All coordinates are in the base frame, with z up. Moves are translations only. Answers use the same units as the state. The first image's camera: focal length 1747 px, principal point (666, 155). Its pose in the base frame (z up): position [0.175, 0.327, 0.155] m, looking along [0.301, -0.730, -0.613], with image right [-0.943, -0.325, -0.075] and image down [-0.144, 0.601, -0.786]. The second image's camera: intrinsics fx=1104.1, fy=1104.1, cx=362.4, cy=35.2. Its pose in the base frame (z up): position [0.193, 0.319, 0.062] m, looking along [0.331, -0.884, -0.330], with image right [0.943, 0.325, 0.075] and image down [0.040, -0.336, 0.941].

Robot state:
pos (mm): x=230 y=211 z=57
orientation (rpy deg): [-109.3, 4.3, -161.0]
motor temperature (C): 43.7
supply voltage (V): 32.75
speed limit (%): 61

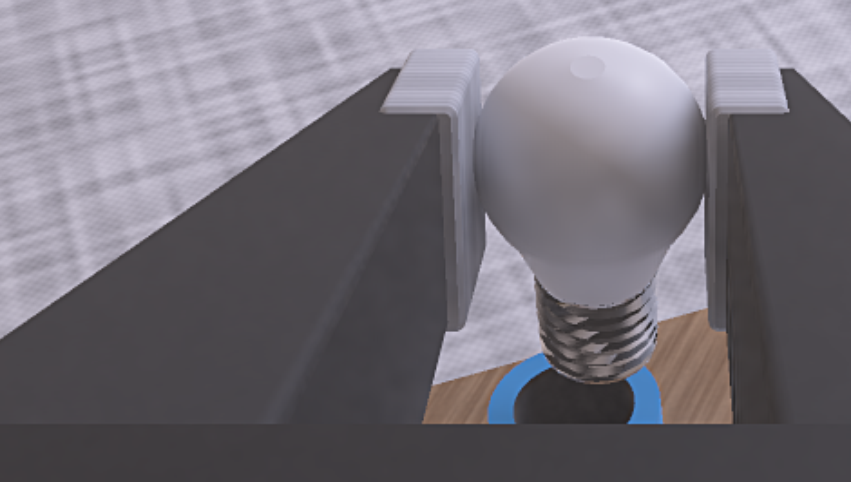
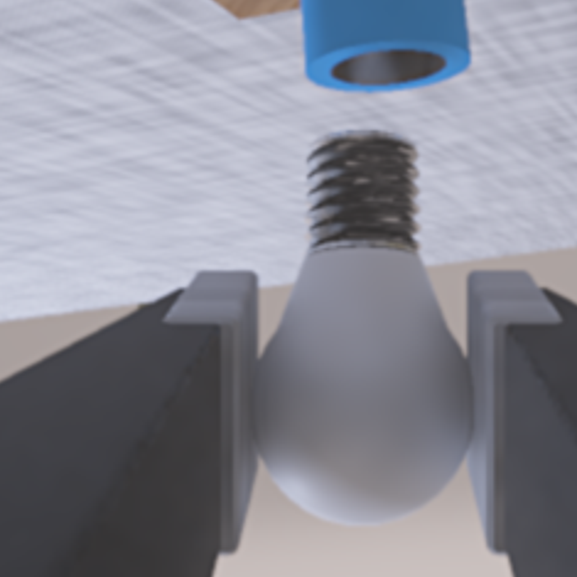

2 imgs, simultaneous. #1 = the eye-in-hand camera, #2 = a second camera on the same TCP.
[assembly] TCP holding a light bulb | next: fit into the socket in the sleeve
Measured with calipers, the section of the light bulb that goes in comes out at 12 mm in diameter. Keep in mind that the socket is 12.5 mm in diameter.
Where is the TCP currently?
x=230 y=211 z=57

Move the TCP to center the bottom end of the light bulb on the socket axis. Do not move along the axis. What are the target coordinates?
x=233 y=213 z=57
